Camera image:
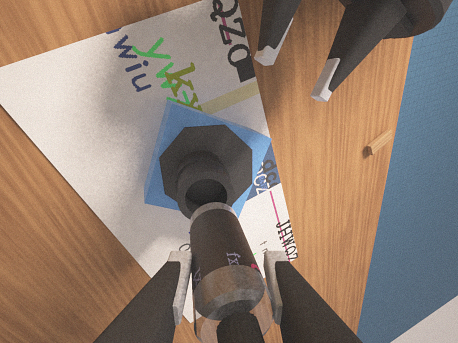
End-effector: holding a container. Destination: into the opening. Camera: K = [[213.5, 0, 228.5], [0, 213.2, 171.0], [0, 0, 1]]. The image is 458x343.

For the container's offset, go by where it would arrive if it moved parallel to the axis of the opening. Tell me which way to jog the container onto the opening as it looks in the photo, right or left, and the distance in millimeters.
Left, 1.1 millimeters
